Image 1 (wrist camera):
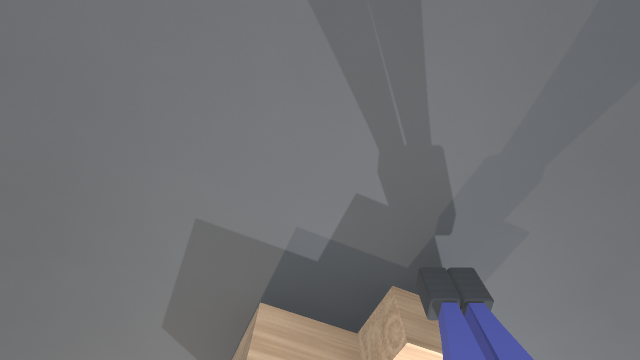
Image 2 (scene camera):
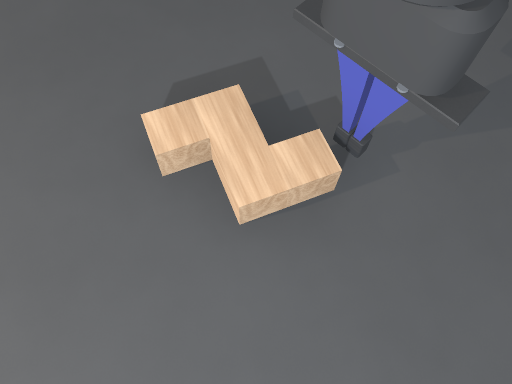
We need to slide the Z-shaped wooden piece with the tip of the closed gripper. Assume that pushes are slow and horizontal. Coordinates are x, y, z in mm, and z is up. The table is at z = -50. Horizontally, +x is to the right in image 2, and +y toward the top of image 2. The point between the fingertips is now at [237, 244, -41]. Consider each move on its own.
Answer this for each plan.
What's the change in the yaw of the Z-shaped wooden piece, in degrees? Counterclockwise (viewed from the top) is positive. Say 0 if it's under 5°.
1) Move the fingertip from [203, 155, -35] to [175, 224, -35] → 0
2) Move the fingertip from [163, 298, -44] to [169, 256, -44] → 0
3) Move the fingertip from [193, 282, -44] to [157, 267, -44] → 20
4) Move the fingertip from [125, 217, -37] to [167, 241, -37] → -17
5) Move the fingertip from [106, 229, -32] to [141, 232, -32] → 0
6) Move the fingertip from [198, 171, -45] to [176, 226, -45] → 0
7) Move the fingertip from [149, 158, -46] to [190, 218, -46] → 28
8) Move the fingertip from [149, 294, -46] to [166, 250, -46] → 0
